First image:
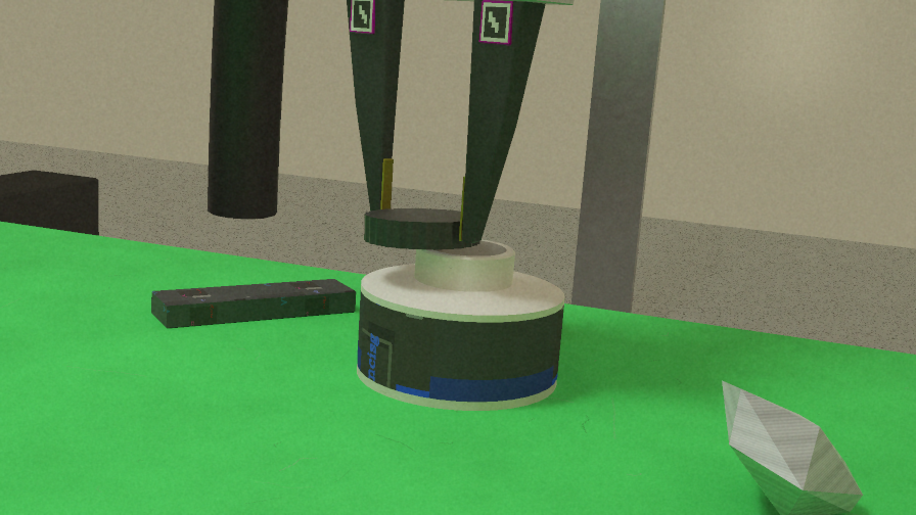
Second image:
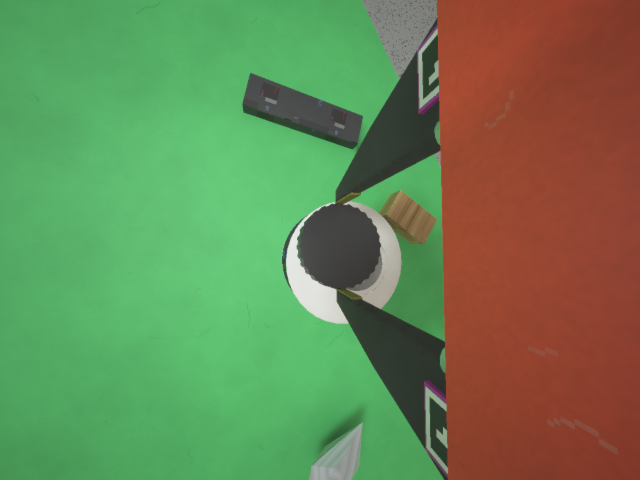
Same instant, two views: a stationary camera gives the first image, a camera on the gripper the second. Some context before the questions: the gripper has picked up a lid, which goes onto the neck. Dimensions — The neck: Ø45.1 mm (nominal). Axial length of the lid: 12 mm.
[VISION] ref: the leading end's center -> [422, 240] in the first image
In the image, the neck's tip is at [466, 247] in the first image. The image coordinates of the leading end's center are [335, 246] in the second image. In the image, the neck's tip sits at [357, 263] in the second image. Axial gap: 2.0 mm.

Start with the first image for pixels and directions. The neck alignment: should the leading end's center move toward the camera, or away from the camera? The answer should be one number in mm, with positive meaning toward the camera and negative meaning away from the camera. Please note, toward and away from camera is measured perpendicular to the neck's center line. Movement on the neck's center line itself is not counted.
-3
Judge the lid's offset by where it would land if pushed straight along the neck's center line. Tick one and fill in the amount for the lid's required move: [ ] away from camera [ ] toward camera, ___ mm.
Away from camera, 3 mm
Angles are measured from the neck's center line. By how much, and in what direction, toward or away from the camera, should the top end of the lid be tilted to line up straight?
3° toward the camera
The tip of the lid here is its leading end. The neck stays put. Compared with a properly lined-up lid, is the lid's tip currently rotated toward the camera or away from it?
The tip is rotated 3° toward the camera.
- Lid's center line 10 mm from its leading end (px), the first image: [422, 219]
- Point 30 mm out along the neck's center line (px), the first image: [470, 181]
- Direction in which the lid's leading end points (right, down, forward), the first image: [-0.03, 0.99, 0.16]
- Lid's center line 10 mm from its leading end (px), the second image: [341, 245]
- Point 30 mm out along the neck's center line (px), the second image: [380, 267]
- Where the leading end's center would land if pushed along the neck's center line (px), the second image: [334, 246]
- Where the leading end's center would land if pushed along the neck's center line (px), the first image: [422, 245]
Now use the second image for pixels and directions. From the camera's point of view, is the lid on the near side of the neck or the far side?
The near side.
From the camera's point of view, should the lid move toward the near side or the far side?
Toward the far side.
